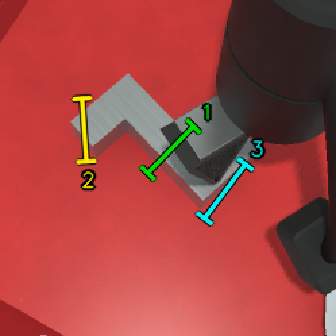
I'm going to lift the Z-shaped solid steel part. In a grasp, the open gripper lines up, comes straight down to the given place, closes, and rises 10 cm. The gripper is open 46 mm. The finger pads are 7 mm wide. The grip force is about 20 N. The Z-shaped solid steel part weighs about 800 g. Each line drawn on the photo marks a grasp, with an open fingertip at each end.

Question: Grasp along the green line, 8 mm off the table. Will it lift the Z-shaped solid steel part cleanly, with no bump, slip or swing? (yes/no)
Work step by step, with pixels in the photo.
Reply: Open fingertips: (147, 173) and (193, 126)
Way in: clear.
The fingers overlap it by 21 mm from their tips.
Width at the pads: 23 mm
Once gripped, the pads press on it head-on.
Weight: about 800 g
Center of mass: (164, 141), 6 mm horizontally from the middle of where it's gripped
The pads can hold that.
Answer: yes
